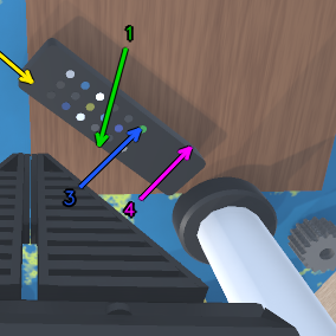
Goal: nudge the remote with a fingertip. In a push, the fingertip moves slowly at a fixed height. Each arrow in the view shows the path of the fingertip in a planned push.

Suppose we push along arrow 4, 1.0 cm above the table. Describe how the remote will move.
It slides, and turns counterclockwise by about 25° (seen from above).
